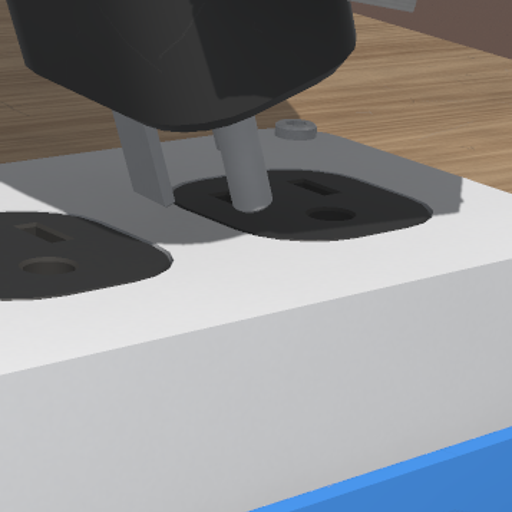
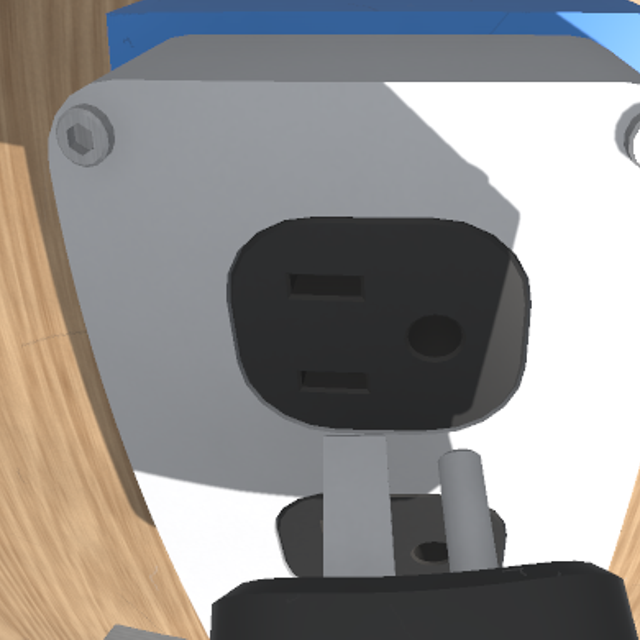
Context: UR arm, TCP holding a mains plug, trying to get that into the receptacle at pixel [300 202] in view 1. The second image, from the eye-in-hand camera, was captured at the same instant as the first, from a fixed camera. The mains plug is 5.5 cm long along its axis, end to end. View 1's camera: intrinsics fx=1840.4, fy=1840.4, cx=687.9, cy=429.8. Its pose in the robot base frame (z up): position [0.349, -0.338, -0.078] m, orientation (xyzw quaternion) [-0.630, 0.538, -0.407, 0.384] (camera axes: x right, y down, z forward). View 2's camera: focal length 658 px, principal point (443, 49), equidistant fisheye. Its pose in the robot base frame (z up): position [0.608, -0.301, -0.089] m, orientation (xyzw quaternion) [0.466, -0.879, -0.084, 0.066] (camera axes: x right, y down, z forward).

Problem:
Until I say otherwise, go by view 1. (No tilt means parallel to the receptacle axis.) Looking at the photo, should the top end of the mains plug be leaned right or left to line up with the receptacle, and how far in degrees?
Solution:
Right, 11°

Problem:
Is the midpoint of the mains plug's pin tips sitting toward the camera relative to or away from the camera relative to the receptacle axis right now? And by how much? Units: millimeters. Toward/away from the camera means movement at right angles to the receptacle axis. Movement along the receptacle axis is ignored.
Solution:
toward, 11 mm

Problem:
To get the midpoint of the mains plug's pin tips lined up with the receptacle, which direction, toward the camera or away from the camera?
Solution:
away

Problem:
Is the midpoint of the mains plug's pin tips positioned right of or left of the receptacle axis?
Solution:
left

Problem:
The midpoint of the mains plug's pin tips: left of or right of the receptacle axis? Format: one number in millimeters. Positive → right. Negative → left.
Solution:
-10

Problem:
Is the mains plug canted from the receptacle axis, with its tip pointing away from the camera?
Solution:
yes

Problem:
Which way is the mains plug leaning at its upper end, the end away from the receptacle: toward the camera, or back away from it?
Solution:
Toward the camera
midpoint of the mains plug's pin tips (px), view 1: (222, 190)
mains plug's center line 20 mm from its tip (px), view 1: (187, 39)
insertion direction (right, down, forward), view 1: [-0.10, 0.92, 0.37]
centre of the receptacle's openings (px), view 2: (378, 339)
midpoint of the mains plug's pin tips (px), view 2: (405, 459)
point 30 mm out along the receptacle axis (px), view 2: (360, 583)
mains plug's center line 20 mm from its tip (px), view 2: (420, 629)
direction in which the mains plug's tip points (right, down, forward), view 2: [-0.10, -0.49, 0.86]
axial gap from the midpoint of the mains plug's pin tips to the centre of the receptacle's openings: 4 mm
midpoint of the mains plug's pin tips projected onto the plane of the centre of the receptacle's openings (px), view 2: (405, 433)
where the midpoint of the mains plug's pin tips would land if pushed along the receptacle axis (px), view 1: (222, 223)
